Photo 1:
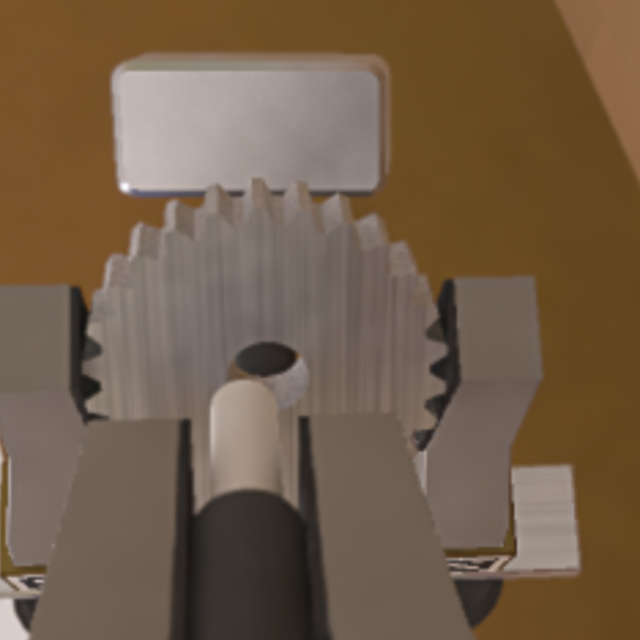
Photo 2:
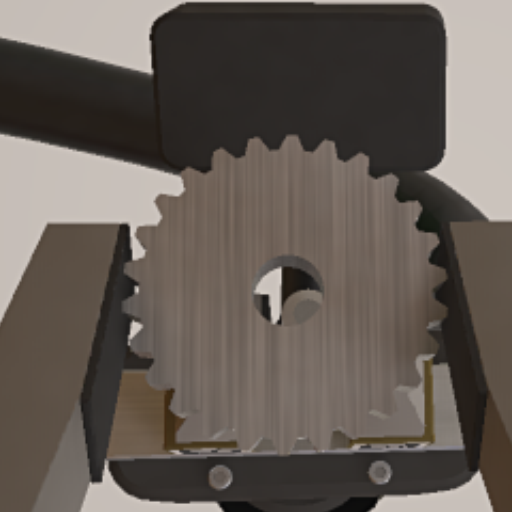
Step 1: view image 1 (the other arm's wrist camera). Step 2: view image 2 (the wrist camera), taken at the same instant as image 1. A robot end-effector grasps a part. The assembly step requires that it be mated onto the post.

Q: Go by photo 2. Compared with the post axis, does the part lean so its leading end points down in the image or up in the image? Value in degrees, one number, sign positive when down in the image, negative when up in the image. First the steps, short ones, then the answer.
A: Leading end at (288, 300)
10 mm back along its center line: (287, 286)
If it were straight, that would be at (287, 282)
The difference has a component of 3.5 px down in the image
At about 9.44 px/mm, that's 3.5 / 9.44 = 0.4 mm
Its back end leans asin(0.4 / 10) = 2° that way, so its leading end points up in the image
Answer: -2
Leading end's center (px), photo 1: (267, 377)
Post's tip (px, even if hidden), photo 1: (244, 400)
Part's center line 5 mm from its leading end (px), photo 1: (266, 353)
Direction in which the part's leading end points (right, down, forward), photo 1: [0.11, 0.50, -0.86]
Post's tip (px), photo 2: (308, 313)
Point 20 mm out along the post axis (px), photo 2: (311, 277)
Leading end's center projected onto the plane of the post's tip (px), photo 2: (288, 303)
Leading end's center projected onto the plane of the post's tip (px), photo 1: (268, 389)
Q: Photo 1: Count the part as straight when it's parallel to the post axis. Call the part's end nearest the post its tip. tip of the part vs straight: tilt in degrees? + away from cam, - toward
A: -2°
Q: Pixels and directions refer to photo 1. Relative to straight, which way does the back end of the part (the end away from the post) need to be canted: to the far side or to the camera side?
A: Camera side
